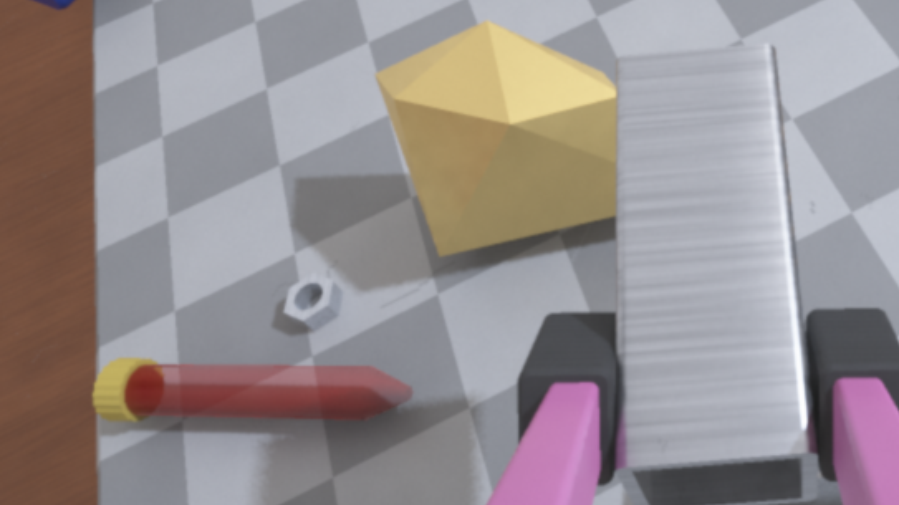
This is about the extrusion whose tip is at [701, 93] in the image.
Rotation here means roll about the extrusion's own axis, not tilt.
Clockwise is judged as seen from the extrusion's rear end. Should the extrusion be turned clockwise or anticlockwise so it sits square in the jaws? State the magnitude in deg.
3.8 degrees clockwise

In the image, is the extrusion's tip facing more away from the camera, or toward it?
Away
